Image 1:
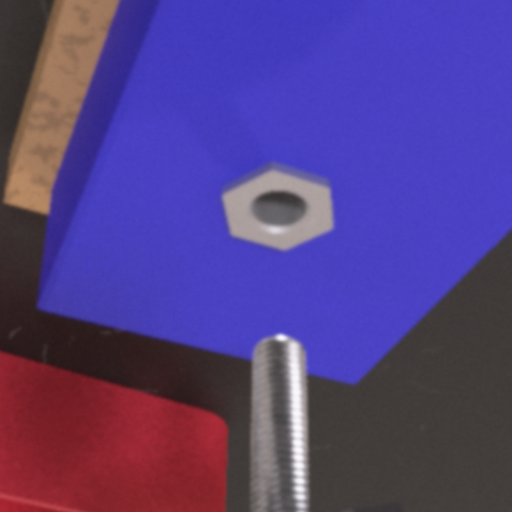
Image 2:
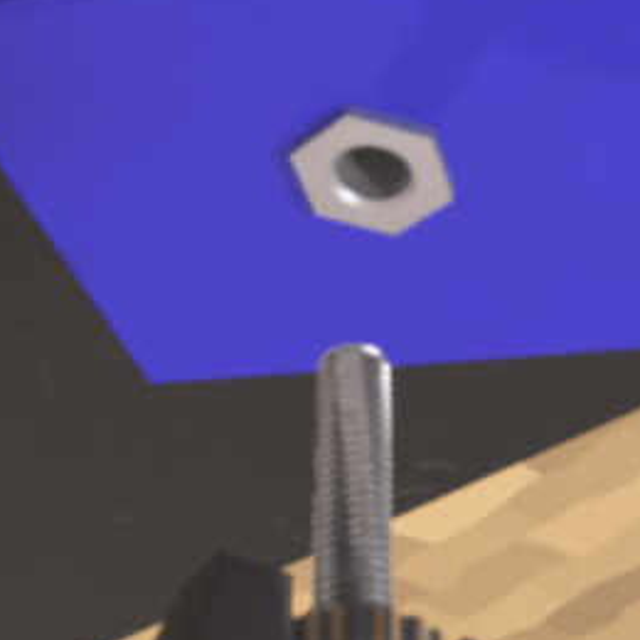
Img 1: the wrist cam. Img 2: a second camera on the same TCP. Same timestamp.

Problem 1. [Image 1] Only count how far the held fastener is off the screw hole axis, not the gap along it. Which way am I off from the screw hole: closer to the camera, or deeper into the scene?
Closer to the camera.
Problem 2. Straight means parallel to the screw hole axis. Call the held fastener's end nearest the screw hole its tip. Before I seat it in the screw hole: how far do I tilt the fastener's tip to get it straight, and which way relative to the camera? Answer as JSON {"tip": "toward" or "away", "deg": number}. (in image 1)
{"tip": "toward", "deg": 10}
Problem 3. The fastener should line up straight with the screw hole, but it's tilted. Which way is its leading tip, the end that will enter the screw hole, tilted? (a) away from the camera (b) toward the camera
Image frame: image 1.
a
